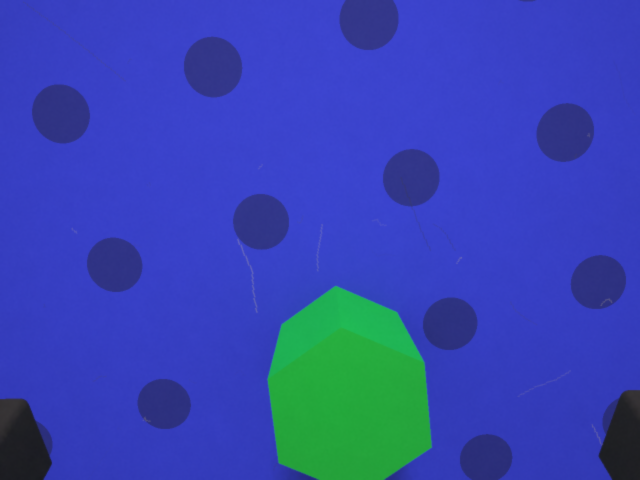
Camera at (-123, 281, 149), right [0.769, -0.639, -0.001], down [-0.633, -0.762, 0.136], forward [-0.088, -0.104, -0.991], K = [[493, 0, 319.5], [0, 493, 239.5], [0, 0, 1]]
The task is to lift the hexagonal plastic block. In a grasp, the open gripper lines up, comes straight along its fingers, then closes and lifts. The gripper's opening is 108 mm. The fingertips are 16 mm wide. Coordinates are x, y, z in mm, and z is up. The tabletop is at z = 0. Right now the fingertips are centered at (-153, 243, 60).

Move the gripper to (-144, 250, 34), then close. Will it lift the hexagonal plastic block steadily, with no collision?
Yes

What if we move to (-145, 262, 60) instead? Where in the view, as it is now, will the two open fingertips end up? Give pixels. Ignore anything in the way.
(0, 334) and (582, 325)
